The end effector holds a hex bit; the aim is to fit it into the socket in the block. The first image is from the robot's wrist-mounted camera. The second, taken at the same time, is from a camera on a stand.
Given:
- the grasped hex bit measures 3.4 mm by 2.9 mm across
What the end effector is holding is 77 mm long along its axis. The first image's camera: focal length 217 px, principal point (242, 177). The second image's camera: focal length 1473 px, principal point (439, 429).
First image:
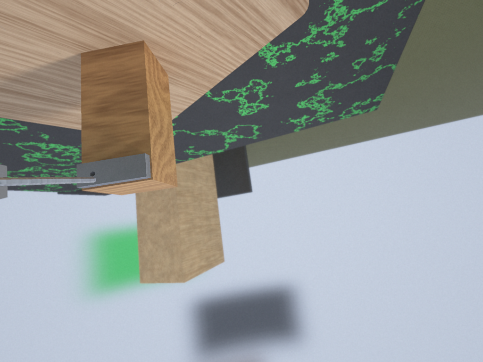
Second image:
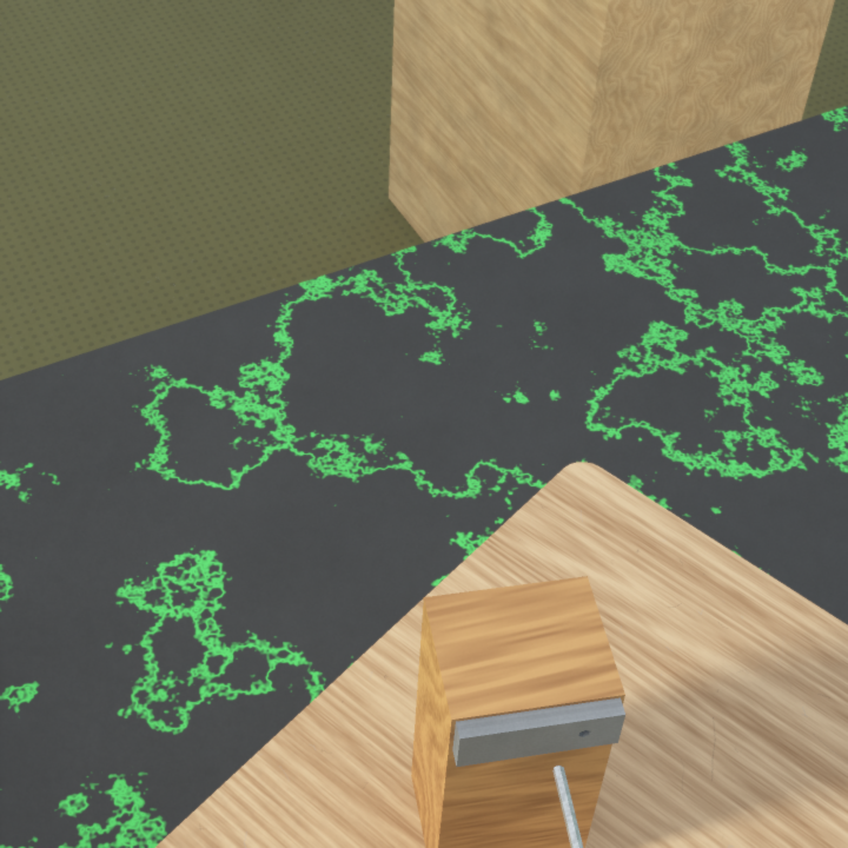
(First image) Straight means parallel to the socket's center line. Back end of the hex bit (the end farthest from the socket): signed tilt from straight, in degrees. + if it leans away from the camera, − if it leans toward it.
-7°

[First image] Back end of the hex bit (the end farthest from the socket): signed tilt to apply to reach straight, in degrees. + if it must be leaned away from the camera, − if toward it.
7°

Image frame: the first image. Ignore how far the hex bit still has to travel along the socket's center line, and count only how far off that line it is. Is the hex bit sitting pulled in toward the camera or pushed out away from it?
Pulled in toward the camera, 15.1 mm.

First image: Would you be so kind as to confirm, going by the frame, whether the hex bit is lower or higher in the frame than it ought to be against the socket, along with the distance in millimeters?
Lower, 3.6 mm

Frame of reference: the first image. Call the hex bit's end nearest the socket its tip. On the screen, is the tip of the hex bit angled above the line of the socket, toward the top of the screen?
Yes

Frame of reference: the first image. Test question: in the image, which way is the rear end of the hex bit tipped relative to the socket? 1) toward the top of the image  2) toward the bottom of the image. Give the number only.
2

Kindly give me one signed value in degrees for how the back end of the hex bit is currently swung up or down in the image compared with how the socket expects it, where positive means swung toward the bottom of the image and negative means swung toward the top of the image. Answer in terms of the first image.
+8°
